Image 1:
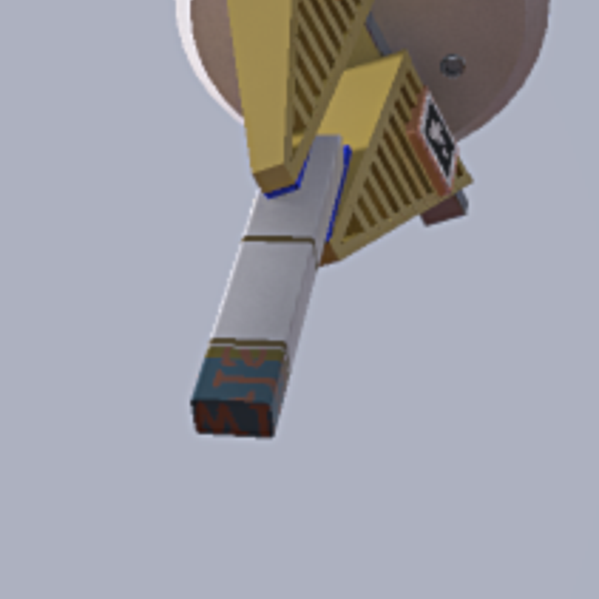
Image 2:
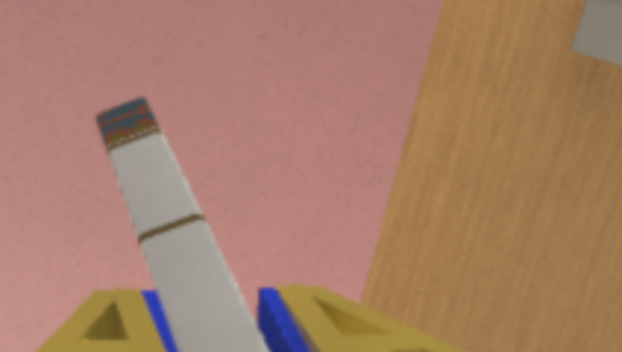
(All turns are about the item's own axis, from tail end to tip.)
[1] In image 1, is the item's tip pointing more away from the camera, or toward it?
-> toward
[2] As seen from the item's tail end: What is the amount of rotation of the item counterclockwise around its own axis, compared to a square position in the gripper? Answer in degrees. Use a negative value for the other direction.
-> 21.3
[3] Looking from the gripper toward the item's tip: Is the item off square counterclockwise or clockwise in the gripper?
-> counterclockwise
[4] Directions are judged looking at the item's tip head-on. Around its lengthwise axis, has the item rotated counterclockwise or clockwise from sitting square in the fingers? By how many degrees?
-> clockwise, 21.3°
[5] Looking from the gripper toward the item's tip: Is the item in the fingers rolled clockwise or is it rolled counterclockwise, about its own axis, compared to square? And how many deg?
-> counterclockwise, 21.3°
